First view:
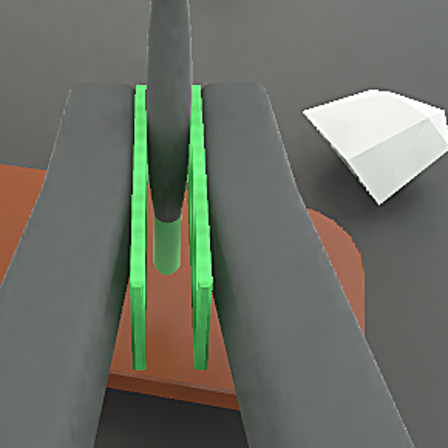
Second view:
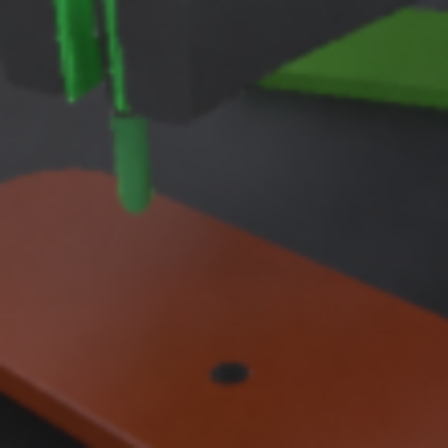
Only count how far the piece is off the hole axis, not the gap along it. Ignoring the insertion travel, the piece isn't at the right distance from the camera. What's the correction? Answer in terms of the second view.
Bring it closer to the camera.

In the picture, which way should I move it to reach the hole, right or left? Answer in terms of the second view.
right

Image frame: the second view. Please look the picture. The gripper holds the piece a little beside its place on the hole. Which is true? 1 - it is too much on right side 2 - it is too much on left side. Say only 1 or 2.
2
